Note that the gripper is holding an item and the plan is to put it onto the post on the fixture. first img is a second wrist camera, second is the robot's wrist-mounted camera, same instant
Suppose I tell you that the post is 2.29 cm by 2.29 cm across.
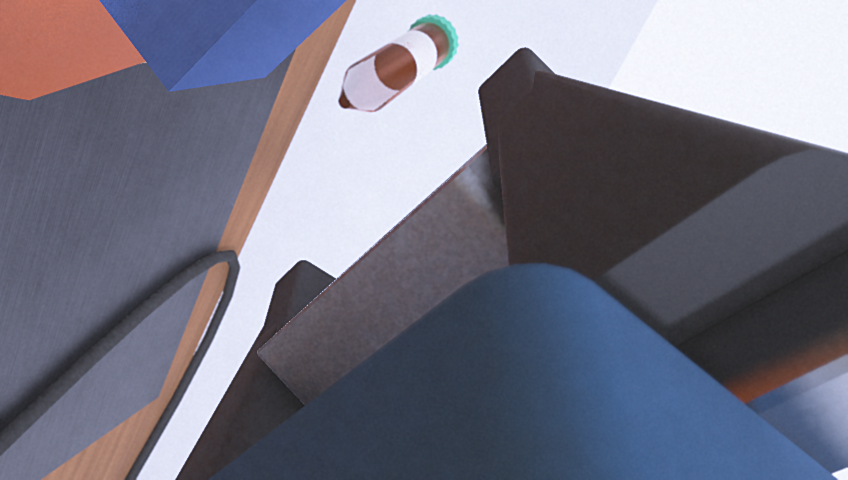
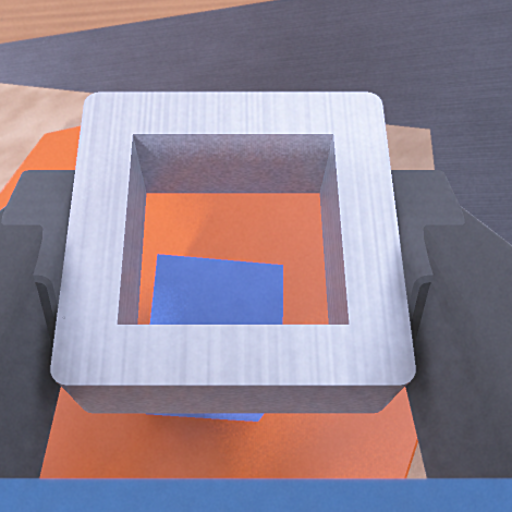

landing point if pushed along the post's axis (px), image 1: (261, 29)
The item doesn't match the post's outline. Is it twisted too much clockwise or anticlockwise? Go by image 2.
anticlockwise
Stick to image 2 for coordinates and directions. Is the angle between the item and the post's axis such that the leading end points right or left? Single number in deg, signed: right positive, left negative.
6
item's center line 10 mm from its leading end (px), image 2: (233, 236)
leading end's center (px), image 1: (401, 220)
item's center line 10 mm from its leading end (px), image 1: (451, 276)
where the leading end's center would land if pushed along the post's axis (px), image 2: (212, 343)
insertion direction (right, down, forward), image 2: [-0.11, 0.43, 0.89]
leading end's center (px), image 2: (233, 272)
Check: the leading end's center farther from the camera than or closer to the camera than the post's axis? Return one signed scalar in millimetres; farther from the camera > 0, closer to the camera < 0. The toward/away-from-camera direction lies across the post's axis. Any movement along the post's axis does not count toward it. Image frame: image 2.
-4
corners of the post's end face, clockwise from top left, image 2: (157, 253), (283, 264), (282, 389), (144, 380)
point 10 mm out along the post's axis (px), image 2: (223, 298)
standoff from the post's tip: 30 mm
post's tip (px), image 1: (275, 31)
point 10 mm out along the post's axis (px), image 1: (320, 93)
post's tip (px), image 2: (217, 319)
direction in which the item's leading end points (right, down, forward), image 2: [0.00, 0.44, 0.90]
